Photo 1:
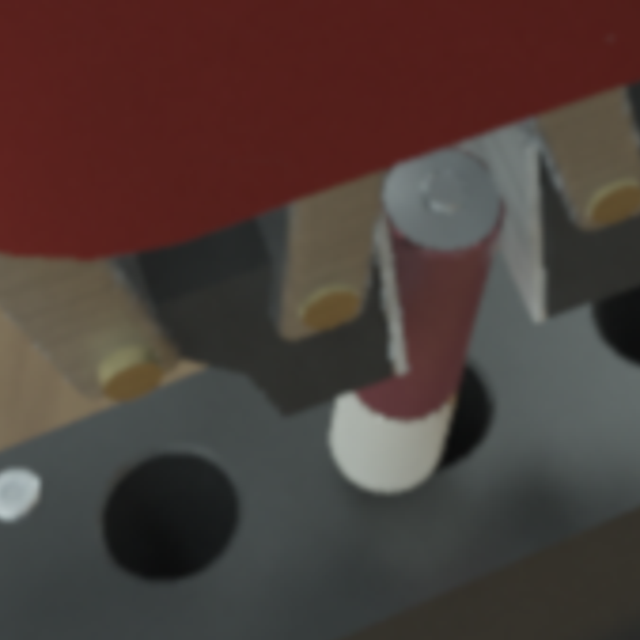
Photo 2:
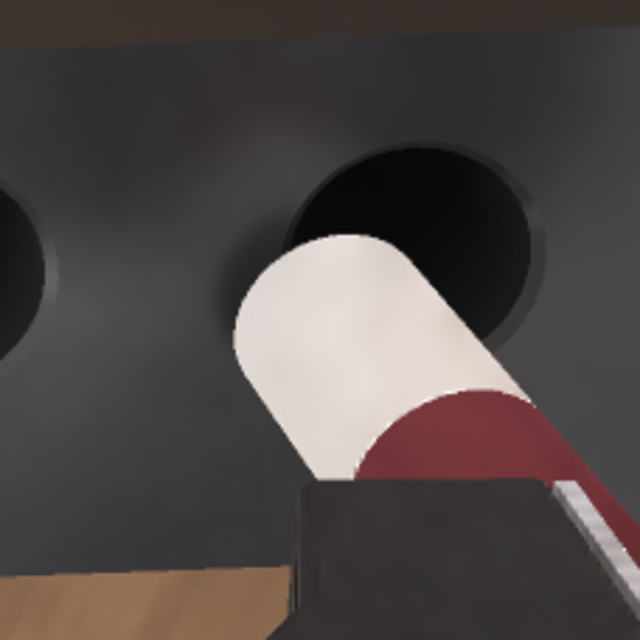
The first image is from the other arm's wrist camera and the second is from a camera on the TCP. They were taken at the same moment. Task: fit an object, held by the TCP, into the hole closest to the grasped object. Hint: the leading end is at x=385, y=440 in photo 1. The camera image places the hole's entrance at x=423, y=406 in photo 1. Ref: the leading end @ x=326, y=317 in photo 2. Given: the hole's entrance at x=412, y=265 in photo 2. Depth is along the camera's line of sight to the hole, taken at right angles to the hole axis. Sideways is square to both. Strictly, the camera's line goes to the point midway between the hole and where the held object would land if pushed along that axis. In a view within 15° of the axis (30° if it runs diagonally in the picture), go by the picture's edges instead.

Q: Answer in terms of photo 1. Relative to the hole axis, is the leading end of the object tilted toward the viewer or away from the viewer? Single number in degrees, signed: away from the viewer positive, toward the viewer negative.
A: 4
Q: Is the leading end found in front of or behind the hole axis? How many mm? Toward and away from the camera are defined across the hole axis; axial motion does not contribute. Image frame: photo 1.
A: 3.5 mm in front
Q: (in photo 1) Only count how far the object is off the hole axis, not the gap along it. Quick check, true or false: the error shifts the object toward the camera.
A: True
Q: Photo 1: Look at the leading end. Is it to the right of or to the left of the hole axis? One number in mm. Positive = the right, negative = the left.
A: -4.0
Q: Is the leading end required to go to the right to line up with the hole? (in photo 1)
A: yes
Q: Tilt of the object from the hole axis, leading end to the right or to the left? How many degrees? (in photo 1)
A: 10 degrees left
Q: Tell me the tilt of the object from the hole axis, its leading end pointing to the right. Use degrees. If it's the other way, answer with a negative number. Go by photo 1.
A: -10
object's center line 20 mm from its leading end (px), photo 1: x=409, y=340
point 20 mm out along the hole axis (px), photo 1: x=408, y=297
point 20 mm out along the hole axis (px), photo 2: x=547, y=454
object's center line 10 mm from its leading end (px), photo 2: x=410, y=425
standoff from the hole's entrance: 1.0 mm
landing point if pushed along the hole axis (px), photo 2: x=320, y=308
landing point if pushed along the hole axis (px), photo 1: x=386, y=445
